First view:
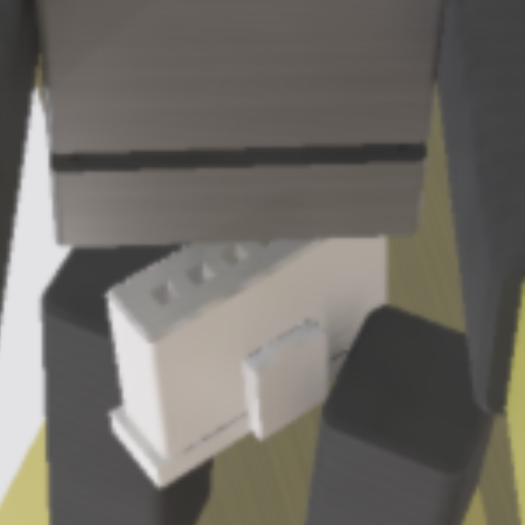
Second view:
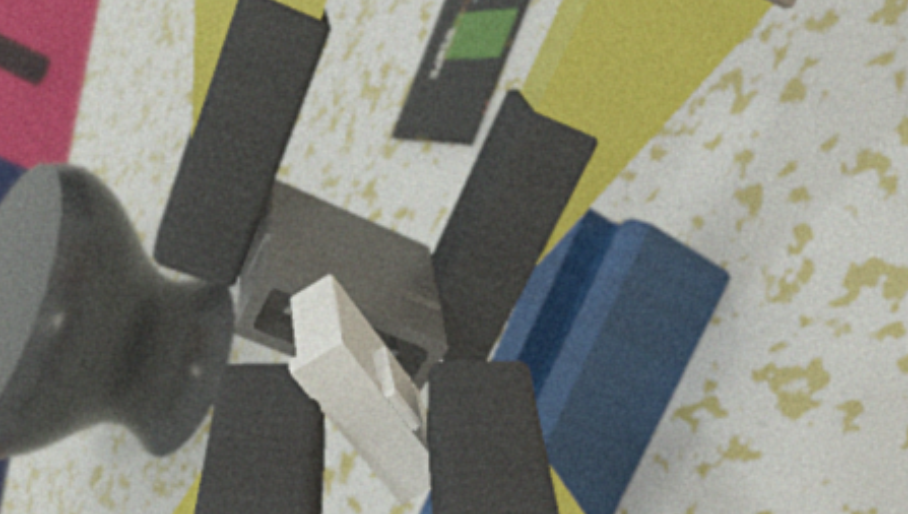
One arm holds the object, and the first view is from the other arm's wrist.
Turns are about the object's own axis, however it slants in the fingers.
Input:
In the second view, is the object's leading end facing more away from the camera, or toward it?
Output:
Away
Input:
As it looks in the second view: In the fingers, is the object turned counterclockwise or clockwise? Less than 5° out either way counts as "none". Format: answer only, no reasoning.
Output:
Counterclockwise
